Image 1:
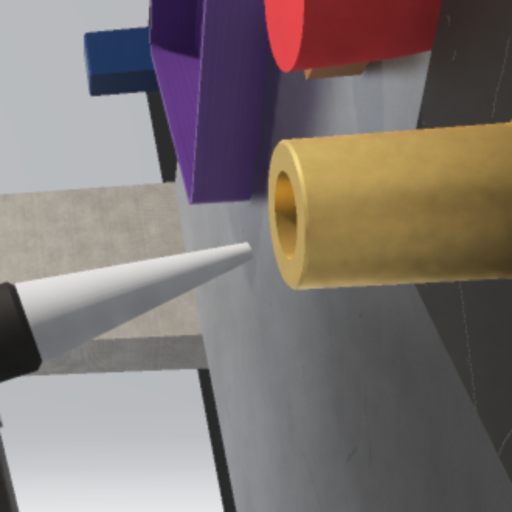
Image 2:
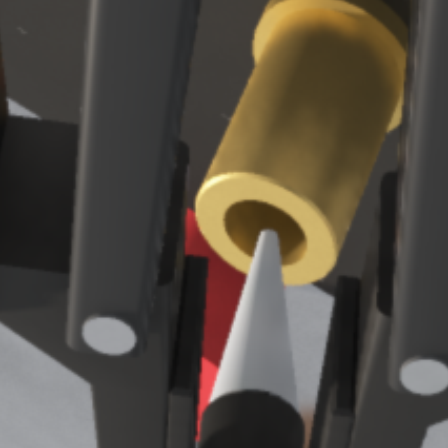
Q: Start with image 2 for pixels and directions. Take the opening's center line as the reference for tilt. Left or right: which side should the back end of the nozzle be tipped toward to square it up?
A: Left
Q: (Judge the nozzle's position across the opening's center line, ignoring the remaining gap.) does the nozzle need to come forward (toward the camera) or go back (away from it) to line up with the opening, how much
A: back, 8 mm
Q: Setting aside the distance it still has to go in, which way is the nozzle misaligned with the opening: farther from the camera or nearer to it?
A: Nearer
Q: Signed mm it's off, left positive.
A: -1 mm
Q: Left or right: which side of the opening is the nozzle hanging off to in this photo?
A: right
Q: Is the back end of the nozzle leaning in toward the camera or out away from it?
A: toward
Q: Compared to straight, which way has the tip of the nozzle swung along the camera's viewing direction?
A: Away from the camera
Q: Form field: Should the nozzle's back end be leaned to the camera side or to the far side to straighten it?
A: The back end should be leaned 8.8° to the far side.
